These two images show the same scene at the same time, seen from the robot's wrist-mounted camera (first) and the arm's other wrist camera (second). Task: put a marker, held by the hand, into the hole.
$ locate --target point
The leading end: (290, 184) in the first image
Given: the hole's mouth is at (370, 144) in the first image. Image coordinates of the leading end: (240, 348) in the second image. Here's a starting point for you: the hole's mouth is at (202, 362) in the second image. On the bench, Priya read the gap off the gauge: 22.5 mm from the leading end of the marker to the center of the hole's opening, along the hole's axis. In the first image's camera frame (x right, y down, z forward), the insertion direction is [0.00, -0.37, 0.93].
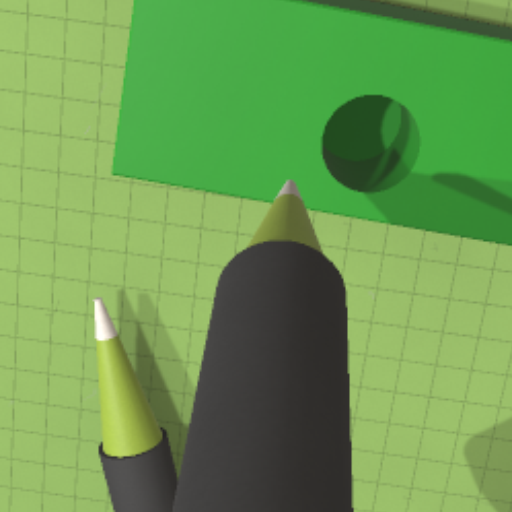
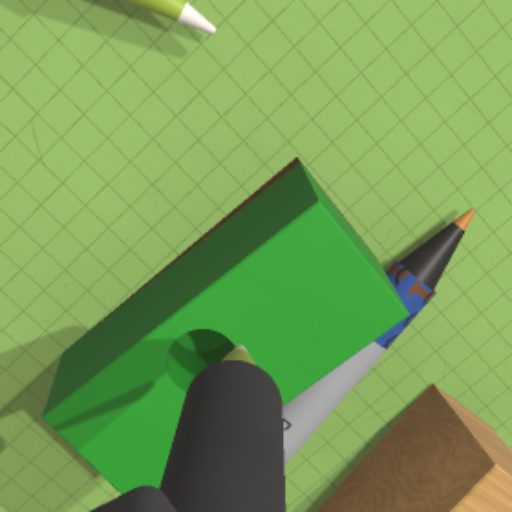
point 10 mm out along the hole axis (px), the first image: (376, 155)
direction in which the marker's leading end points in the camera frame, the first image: [0.05, -0.51, 0.86]
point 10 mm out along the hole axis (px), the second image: (203, 379)
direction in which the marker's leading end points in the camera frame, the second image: [0.08, -0.28, 0.96]
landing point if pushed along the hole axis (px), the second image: (236, 312)
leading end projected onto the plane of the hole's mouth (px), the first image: (287, 156)
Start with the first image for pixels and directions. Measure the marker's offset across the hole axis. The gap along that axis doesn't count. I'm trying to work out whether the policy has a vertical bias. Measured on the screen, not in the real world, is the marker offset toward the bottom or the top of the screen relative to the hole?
Bottom
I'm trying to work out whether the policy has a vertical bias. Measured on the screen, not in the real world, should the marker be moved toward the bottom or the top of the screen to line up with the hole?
Top
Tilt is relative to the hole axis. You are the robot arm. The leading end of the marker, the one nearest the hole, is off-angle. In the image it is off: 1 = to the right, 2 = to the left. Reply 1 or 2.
1
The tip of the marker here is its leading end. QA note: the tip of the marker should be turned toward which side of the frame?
Left
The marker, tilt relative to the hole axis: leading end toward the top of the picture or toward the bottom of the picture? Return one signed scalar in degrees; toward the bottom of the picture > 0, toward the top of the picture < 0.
-9.0
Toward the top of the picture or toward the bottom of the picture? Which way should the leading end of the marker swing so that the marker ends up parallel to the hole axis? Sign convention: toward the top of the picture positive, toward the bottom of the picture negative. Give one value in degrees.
-9.0
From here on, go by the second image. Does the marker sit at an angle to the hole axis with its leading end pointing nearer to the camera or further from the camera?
further
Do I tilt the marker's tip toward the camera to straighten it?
Yes.
